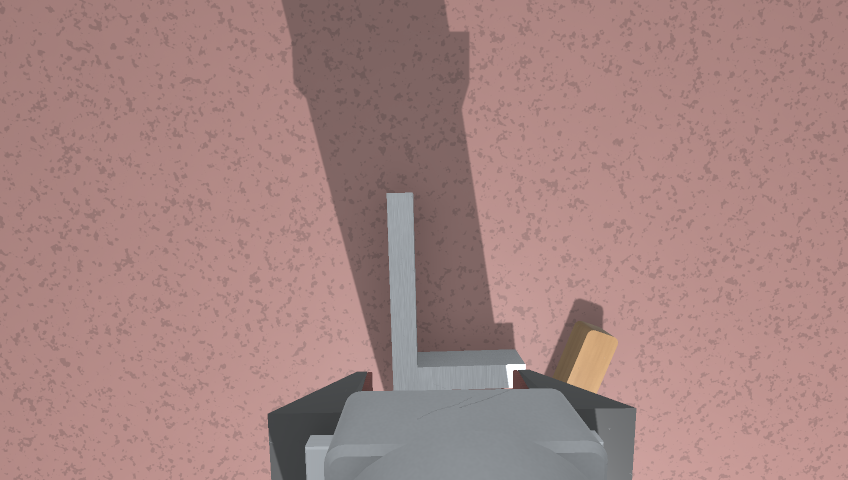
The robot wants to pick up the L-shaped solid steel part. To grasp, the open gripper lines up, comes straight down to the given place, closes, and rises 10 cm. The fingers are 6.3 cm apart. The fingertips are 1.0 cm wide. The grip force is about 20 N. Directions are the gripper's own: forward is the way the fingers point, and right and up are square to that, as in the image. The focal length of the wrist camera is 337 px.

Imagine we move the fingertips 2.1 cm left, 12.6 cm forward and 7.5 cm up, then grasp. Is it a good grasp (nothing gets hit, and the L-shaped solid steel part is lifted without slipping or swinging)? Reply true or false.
false

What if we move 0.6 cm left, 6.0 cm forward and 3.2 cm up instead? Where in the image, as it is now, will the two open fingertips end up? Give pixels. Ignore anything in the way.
(375, 282) and (476, 281)

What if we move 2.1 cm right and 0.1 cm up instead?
(419, 378) and (559, 376)

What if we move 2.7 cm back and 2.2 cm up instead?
(361, 363) and (534, 360)

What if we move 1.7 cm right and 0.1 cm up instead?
(411, 379) and (550, 377)

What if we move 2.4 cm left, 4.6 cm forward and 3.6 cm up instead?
(340, 281) and (450, 280)

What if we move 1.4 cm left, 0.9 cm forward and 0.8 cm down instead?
(346, 388) and (478, 386)

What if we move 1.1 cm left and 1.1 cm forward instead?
(353, 370) and (484, 369)

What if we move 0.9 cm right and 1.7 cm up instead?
(392, 345) and (533, 344)
